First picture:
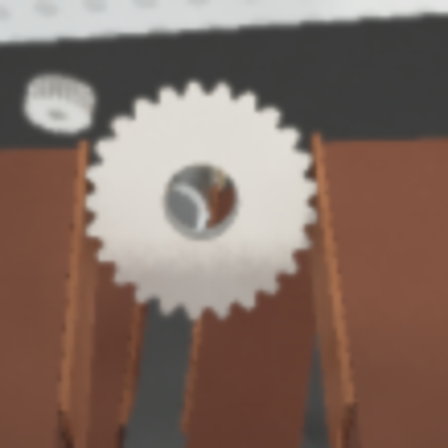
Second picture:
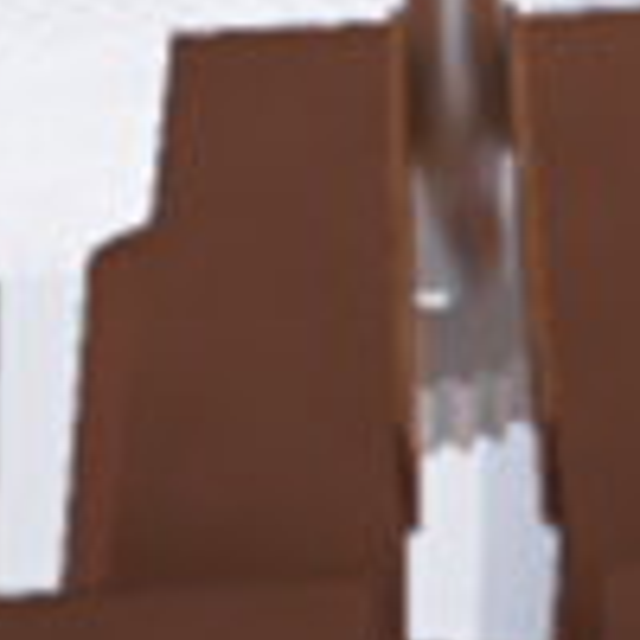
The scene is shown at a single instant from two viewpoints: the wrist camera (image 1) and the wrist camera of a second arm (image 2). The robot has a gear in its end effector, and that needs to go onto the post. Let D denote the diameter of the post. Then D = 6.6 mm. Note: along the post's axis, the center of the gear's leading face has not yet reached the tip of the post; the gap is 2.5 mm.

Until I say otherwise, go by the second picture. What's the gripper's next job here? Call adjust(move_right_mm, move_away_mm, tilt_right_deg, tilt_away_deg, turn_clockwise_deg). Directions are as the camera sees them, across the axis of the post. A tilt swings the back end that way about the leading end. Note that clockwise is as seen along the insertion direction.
adjust(2.4, -2.9, 2, -1, 0)
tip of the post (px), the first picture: x=175, y=215
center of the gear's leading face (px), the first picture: x=201, y=194
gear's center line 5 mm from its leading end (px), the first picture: x=201, y=198
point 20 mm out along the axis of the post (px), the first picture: x=160, y=243
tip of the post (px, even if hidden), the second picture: x=468, y=272
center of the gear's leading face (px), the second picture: x=435, y=264
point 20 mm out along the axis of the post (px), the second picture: x=476, y=424
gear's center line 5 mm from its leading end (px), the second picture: x=435, y=303
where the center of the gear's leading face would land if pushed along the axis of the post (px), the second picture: x=433, y=243
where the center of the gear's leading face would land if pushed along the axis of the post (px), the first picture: x=202, y=191
